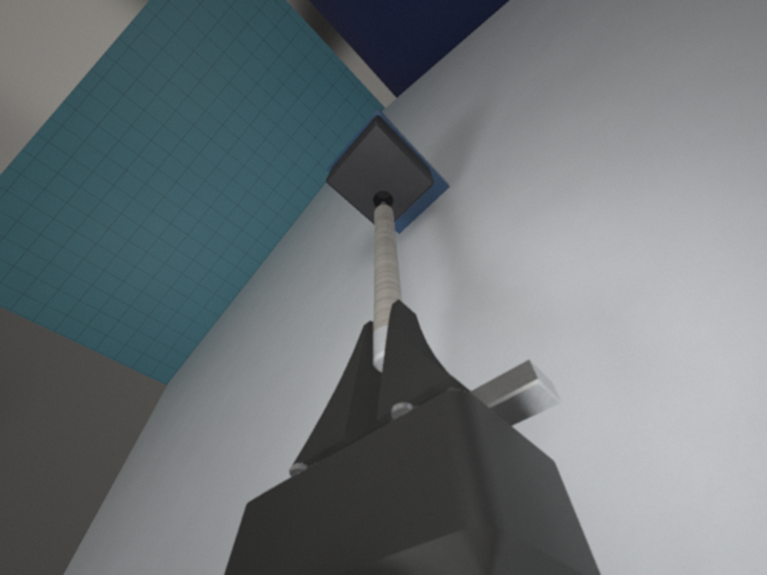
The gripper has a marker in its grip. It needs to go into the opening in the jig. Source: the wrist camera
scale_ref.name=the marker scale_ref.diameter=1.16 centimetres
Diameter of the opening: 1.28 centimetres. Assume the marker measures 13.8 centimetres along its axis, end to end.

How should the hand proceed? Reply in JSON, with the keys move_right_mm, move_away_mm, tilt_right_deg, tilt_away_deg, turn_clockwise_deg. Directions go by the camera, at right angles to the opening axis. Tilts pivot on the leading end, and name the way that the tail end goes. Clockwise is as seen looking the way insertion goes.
{"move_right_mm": 0.0, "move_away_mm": 0.1, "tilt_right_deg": -2, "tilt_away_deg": -2, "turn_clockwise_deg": 0}
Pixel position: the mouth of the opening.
[383, 200]
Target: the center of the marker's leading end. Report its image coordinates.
[383, 201]
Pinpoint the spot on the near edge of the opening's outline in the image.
[383, 191]
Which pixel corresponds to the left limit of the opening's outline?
[373, 200]
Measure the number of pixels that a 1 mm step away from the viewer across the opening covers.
1.5
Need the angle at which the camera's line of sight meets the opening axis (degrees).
20
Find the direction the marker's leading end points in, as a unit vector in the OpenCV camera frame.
[-0.03, -0.60, 0.80]
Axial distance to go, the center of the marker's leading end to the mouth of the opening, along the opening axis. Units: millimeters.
2 mm
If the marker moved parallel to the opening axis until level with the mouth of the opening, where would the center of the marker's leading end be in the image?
[383, 200]
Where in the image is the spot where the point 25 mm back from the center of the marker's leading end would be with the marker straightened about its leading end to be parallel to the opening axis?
[382, 216]
